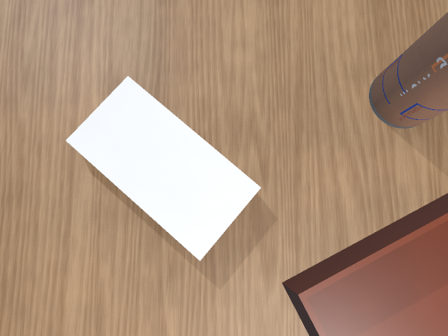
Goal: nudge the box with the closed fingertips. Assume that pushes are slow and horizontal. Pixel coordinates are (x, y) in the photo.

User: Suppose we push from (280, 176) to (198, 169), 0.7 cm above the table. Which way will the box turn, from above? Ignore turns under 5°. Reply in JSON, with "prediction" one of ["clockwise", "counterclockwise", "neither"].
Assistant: {"prediction": "clockwise"}
